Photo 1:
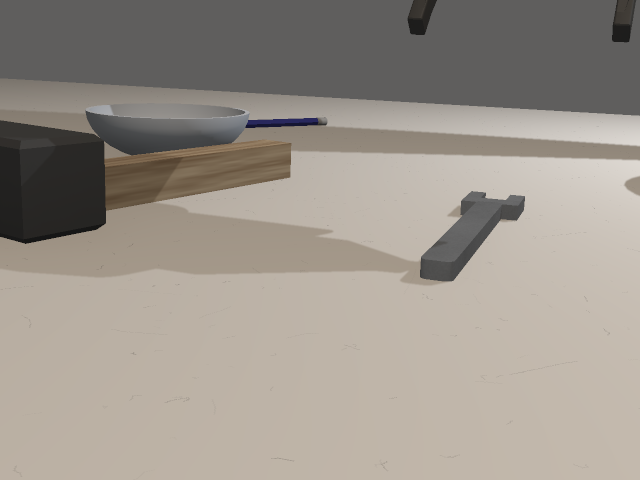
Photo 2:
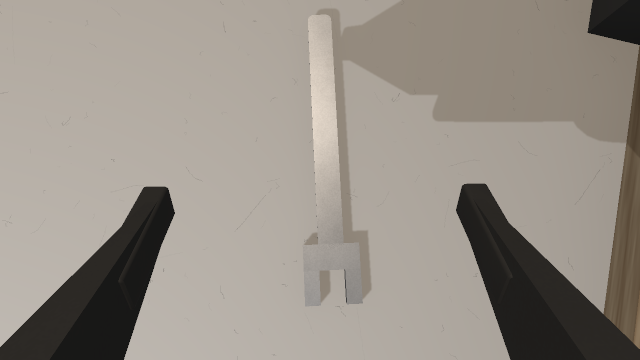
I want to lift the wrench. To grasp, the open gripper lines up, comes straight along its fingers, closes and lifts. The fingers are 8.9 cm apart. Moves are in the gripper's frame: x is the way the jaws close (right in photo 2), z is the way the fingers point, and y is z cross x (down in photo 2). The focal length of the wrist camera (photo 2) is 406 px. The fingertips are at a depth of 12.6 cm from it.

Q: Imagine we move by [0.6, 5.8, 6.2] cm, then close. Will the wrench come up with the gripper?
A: Yes.
